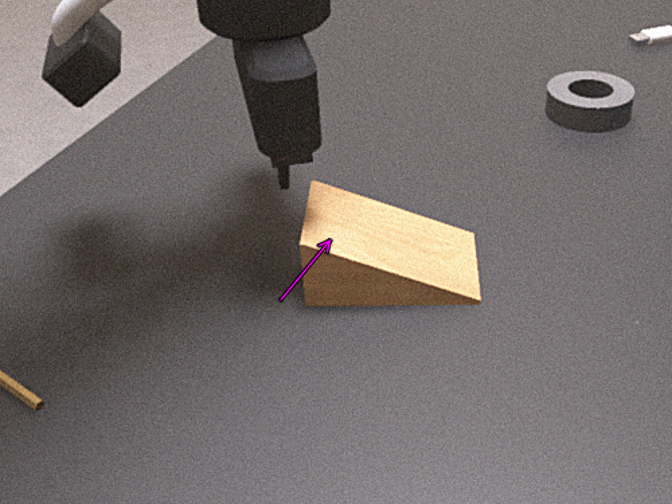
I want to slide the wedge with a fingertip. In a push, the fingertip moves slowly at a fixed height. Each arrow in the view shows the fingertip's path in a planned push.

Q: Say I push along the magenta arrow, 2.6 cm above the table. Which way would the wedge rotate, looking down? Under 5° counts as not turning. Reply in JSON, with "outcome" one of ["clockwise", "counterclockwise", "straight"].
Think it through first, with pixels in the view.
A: The push goes from (280, 299) to (329, 240).
In the view, it goes mostly up.
The center of mass is at (369, 250). Projected to the push's height, it's at (368, 230).
The push's line passes left of the center of mass.
Pushing up, left of the center of mass, turns it clockwise.
Answer: {"outcome": "clockwise"}
